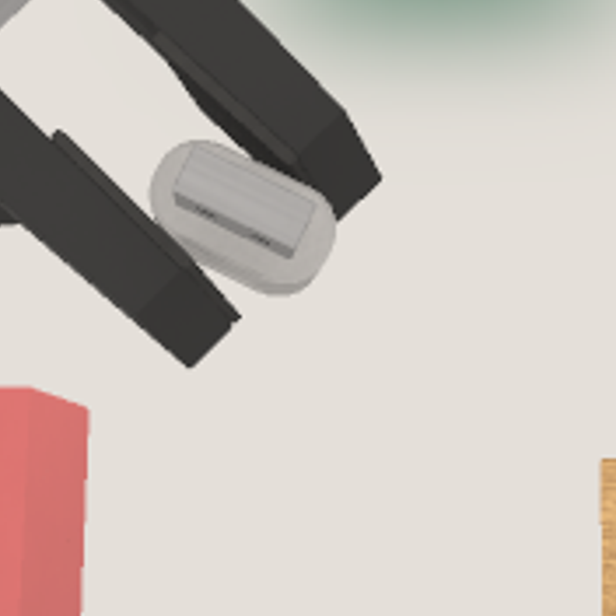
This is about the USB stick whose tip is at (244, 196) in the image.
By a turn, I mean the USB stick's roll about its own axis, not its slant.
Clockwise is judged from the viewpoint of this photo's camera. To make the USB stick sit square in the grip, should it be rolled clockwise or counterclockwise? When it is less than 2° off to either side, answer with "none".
clockwise
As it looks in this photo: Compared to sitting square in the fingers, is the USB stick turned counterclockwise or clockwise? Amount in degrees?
counterclockwise, 19°
